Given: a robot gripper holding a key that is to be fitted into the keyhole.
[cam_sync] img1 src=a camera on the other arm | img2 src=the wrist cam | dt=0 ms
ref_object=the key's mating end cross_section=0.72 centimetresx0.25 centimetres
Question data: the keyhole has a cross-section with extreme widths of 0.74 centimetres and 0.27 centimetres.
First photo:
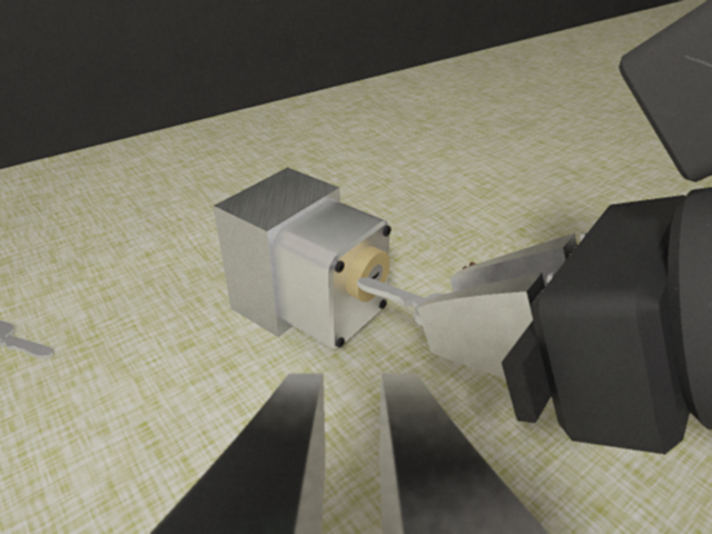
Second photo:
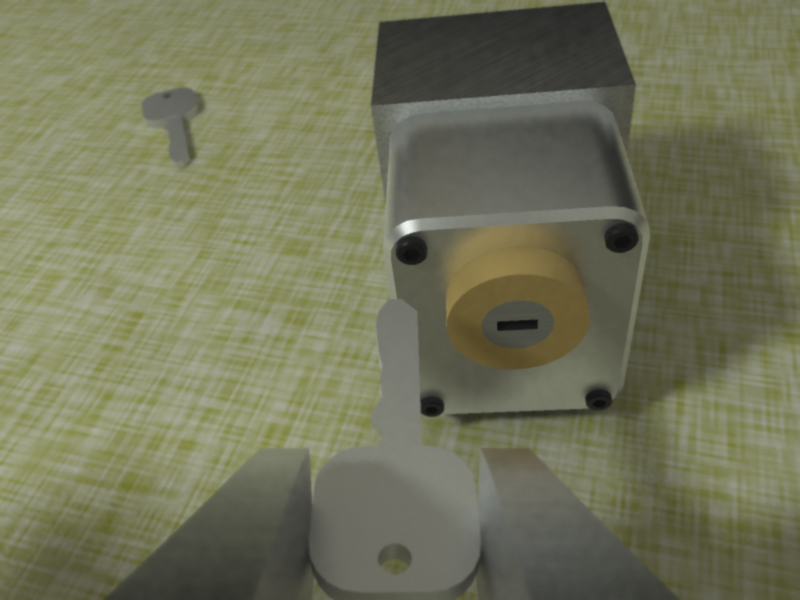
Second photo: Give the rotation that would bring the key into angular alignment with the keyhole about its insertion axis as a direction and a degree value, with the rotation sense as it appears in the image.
anticlockwise 6 deg
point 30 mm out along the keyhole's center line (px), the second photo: (533, 468)

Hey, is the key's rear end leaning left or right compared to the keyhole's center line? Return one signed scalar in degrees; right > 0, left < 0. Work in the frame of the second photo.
2

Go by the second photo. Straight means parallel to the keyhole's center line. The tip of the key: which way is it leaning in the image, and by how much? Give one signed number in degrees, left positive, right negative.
2°
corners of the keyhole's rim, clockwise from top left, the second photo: (497, 321), (538, 319), (537, 329), (497, 331)
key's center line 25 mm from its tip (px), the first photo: (409, 300)
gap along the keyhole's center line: 6 mm
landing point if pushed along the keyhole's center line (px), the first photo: (347, 276)

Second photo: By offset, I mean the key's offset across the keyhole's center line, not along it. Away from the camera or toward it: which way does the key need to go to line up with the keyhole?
away

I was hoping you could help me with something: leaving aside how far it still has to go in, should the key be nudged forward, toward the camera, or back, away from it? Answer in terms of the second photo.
back
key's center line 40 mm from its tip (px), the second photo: (395, 513)
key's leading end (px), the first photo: (358, 281)
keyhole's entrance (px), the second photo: (517, 325)

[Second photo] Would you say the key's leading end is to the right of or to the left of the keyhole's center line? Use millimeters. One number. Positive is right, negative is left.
-21

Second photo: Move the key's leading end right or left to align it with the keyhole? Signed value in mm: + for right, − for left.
21
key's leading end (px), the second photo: (395, 304)
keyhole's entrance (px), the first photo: (374, 277)
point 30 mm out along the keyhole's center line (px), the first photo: (428, 302)

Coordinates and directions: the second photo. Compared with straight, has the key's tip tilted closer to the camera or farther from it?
Farther from the camera.

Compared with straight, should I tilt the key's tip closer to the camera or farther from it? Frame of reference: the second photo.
Closer to the camera.
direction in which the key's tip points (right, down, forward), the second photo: [0.00, -0.66, 0.75]
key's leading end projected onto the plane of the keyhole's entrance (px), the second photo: (396, 278)
